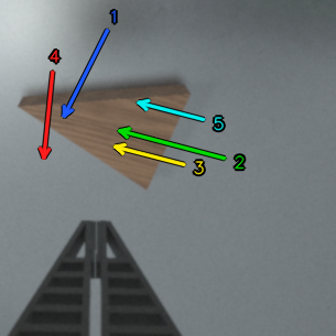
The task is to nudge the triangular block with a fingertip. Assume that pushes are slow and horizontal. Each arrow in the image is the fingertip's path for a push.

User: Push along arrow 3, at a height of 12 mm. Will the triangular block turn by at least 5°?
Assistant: Yes
